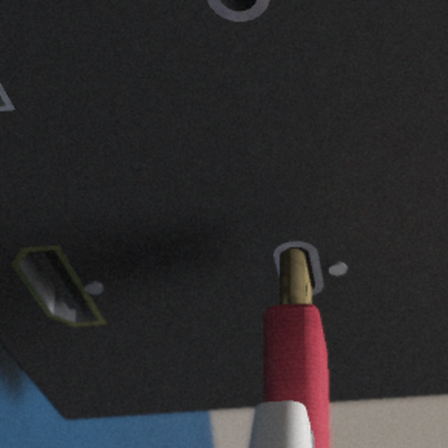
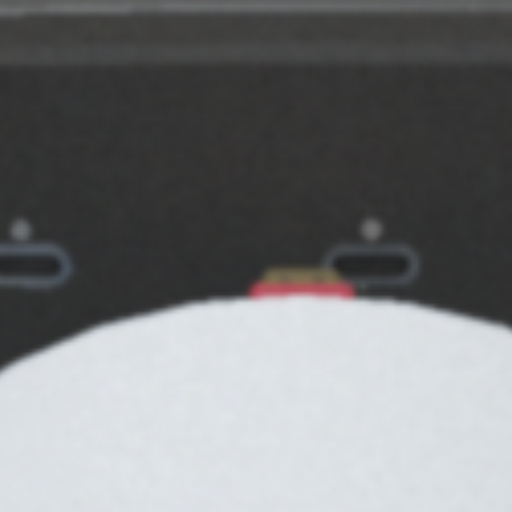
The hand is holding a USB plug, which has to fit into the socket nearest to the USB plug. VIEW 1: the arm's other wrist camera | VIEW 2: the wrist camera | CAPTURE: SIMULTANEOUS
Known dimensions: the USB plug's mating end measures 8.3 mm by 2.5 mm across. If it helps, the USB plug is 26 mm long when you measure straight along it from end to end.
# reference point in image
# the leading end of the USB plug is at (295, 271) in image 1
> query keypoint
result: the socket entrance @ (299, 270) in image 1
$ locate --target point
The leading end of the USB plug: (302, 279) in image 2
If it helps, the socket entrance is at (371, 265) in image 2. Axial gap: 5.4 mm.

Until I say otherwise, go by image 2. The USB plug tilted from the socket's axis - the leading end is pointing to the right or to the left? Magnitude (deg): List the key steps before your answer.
Leading end at (302, 279)
10 mm back along its center line: (302, 318)
If it were straight, that would be at (302, 318)
The difference has a component of 0.0 px to the left
At about 10.02 px/mm, that's 0.0 / 10.02 = 0.0 mm
Its tail end leans asin(0.0 / 10) = 0° that way
Answer: 0°
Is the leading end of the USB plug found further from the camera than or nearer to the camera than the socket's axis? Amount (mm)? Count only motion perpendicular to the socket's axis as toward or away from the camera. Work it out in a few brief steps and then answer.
Image 2: leading end at (302, 279), socket at (371, 265)
Image 1: leading end at (295, 271), socket at (299, 270)
Let g be the gap along the axis, d the offset away from image 2's camera, and s the offset to the right in image 2
s ≈ -7.6 mm
In image 2 it looks 0.6 mm out along the axis: 0.38 g + 0.92 d + 0.06 s = 0.6
In image 1 it looks 0.1 mm out along the axis: 0.82 g + 0.1 d + 0.56 s = 0.1
Solving: g = 5.4 mm, d = -1.1 mm
Answer: 1.1 mm nearer
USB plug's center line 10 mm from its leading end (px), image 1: (296, 358)
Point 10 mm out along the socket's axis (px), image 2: (375, 301)
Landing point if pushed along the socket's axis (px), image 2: (302, 260)
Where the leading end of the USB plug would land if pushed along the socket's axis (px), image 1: (295, 226)
